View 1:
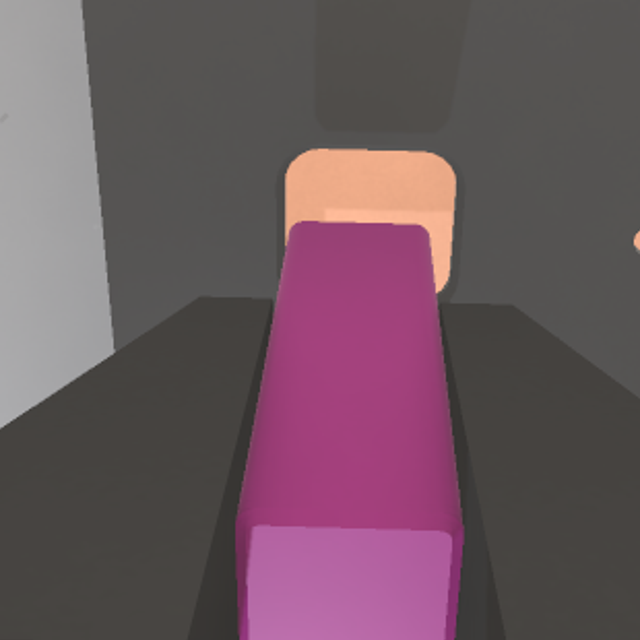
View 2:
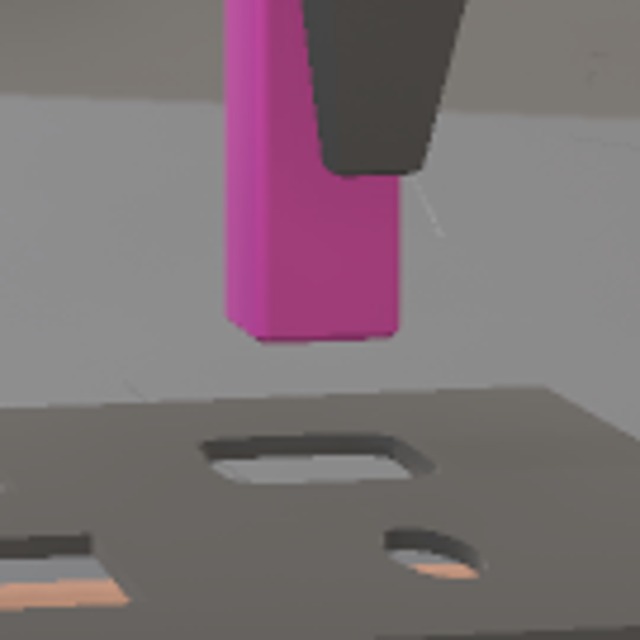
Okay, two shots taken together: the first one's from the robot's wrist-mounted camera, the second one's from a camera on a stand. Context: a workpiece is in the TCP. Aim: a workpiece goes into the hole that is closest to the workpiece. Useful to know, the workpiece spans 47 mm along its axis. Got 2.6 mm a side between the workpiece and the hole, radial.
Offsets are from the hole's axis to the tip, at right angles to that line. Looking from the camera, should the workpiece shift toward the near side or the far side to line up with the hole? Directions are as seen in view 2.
Near side

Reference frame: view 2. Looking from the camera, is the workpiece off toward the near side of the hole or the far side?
Far side
